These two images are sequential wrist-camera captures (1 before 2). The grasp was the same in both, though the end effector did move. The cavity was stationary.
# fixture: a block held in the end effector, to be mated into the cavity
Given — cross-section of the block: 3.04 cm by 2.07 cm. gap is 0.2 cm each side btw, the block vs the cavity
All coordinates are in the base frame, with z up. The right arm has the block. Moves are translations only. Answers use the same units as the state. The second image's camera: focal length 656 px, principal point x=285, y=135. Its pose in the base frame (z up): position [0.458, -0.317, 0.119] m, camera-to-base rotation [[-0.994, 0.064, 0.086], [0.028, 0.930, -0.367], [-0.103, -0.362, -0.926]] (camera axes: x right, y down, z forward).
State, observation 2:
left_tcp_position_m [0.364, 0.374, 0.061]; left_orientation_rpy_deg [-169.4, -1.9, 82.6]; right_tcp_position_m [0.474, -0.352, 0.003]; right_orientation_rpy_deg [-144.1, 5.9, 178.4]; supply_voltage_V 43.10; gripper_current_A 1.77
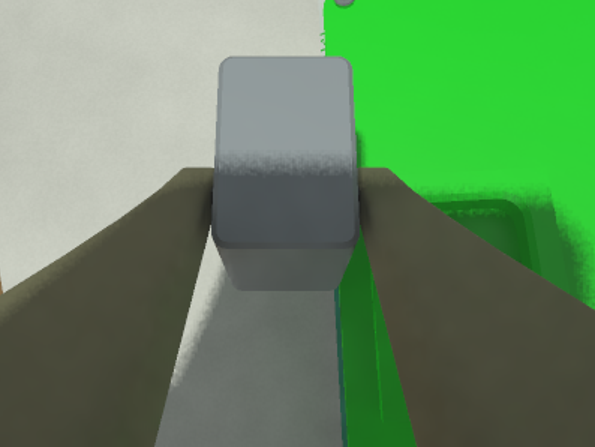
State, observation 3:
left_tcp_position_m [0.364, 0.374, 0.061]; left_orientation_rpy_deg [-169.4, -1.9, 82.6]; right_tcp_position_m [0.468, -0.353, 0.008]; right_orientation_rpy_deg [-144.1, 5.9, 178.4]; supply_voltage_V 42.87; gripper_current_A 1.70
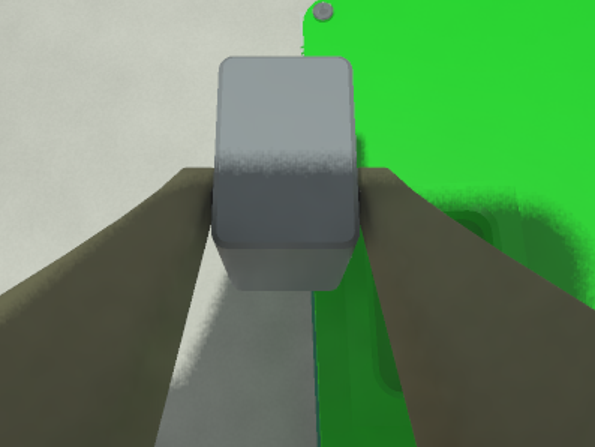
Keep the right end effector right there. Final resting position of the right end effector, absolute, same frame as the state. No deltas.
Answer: [0.468, -0.353, 0.008]
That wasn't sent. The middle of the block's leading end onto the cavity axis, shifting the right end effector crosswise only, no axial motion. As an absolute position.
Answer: [0.440, -0.337, 0.008]
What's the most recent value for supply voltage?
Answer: 42.87 V
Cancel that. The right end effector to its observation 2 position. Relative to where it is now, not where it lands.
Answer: [0.006, 0.001, -0.005]
